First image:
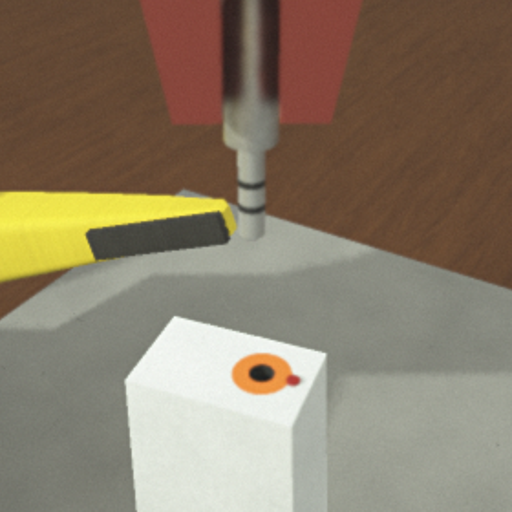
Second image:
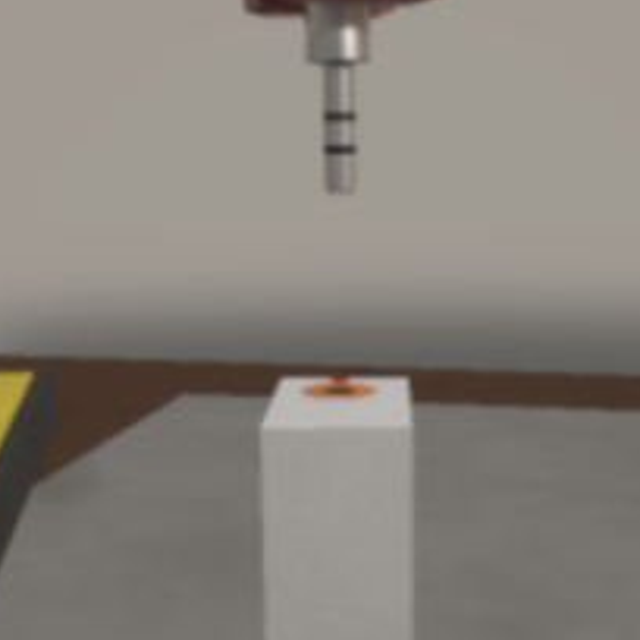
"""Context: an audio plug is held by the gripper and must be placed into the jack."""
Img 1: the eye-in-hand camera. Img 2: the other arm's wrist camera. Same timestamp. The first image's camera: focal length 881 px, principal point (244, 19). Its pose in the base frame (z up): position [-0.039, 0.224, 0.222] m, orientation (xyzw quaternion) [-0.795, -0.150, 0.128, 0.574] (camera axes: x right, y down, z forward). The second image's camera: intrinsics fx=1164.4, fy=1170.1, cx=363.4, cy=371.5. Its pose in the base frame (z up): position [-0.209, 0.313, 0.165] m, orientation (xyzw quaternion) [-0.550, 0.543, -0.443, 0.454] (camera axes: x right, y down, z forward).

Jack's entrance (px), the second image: (338, 390)
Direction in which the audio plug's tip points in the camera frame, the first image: [0.01, 0.95, 0.31]

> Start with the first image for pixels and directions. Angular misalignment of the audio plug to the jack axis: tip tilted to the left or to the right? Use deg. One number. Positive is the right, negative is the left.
-1

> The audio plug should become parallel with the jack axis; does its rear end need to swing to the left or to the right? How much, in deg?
1° left
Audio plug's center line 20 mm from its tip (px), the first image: (251, 96)
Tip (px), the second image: (340, 193)

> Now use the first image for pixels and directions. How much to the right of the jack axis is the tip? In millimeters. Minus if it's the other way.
-0.8

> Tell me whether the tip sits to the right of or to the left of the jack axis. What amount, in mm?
0.8 mm left
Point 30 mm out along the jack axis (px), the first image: (256, 182)
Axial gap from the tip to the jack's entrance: 22.3 mm
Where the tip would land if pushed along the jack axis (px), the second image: (343, 392)
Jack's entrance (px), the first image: (261, 373)
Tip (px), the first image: (251, 235)
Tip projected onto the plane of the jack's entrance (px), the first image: (256, 374)
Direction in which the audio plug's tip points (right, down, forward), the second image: [0.02, 0.98, 0.17]
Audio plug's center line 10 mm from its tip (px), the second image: (339, 99)
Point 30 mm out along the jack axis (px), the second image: (335, 121)
